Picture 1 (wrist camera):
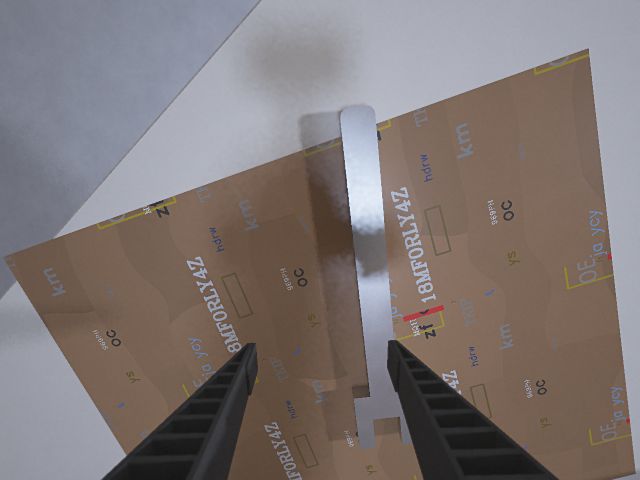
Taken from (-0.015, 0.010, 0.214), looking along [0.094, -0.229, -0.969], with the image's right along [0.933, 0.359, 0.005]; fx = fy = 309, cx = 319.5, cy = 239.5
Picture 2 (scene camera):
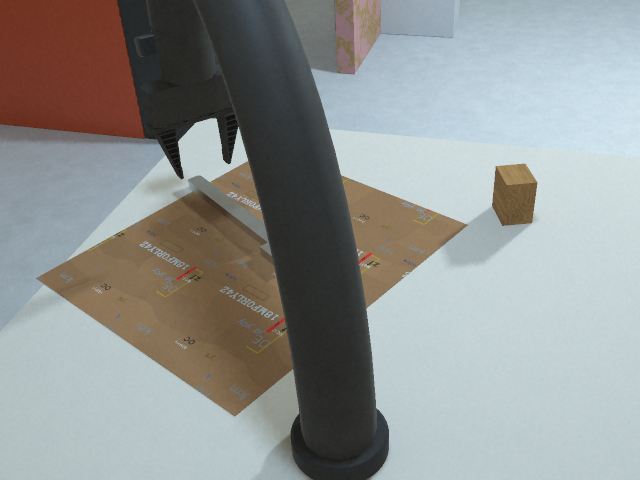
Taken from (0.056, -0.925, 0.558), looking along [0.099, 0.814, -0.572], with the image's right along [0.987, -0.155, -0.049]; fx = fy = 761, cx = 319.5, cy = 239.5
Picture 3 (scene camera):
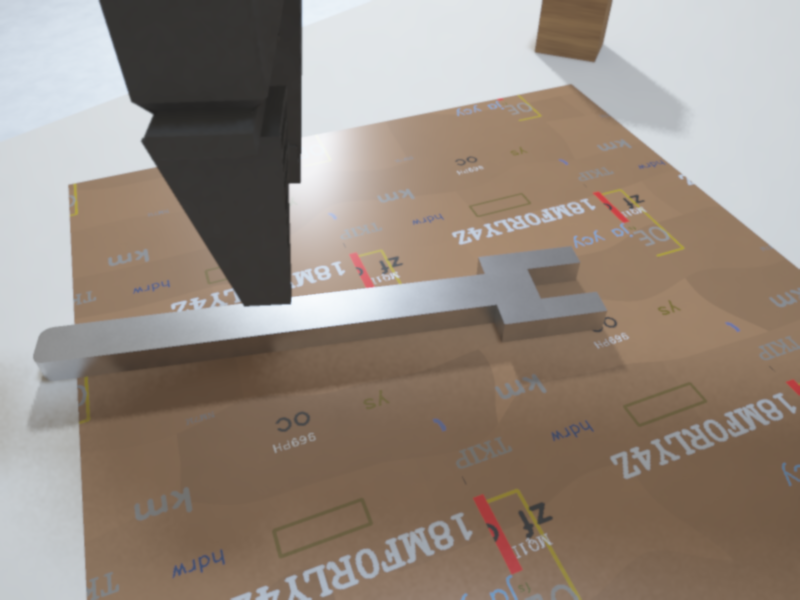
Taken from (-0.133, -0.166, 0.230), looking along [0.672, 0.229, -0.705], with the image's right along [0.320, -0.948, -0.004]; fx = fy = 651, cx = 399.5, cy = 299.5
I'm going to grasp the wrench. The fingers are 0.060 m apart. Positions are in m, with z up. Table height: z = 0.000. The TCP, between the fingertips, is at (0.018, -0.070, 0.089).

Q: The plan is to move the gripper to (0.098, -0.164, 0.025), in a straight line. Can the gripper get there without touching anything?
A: Yes
